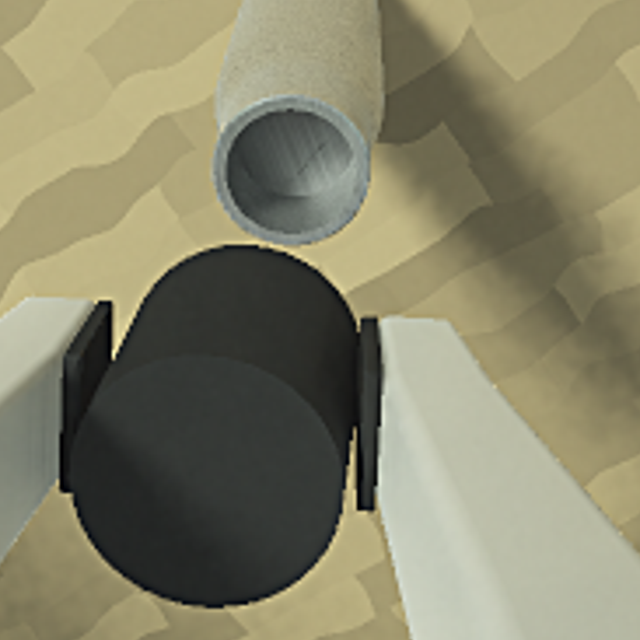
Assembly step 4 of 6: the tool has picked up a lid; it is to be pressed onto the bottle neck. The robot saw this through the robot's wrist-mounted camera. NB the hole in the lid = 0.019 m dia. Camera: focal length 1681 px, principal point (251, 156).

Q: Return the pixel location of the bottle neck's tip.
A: (290, 172)

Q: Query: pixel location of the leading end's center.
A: (246, 353)

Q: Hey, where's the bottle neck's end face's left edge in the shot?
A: (211, 161)

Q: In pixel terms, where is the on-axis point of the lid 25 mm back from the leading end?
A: (210, 468)

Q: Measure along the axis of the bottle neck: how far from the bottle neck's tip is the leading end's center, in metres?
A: 0.034 m

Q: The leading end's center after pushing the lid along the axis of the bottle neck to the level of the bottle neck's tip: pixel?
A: (264, 237)

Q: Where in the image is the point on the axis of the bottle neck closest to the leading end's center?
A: (277, 277)

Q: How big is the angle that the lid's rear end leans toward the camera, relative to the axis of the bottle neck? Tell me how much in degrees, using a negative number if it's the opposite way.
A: 1

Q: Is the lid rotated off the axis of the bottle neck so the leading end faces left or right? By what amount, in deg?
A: Right, 4°

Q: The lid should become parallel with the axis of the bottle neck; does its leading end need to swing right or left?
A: Left

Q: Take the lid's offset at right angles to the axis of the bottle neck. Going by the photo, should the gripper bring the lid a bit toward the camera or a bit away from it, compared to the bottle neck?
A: A bit toward the camera, 8 mm.

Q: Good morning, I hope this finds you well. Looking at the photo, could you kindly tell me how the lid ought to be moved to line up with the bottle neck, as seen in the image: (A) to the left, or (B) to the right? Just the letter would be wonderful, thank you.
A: B

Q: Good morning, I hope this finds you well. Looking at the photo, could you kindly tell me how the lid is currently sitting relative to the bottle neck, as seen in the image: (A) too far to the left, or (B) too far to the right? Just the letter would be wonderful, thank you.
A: A
